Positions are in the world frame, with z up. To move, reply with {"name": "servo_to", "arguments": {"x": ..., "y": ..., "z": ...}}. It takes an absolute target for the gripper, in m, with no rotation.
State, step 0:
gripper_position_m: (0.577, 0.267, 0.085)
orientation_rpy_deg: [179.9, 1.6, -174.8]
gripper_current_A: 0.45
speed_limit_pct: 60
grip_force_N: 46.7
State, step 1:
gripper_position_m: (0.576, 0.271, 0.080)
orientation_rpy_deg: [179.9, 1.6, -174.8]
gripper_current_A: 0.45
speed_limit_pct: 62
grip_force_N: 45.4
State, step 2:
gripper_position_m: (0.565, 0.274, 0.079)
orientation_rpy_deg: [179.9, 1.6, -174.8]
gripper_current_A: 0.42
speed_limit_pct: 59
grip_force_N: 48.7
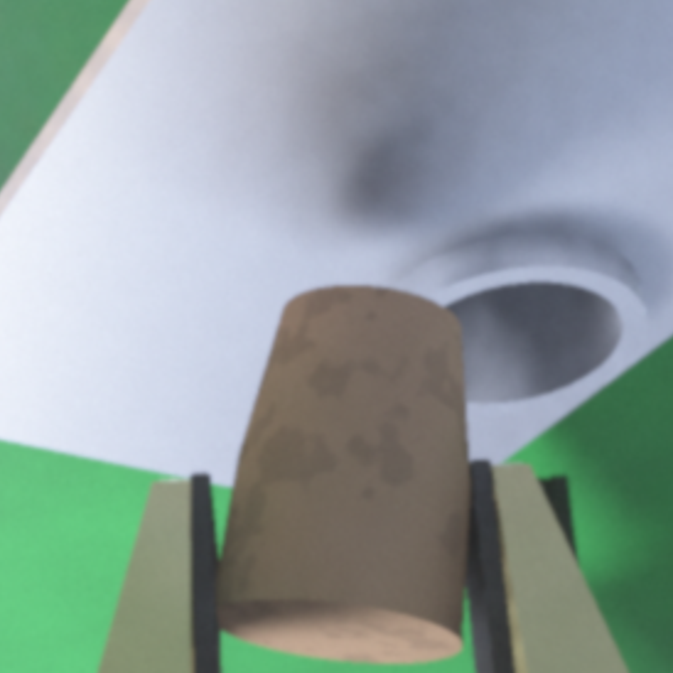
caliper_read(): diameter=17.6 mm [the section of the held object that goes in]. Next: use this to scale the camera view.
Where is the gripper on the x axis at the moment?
0.565 m
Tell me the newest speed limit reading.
59%
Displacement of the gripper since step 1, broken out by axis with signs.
(-0.011, 0.003, -0.001)
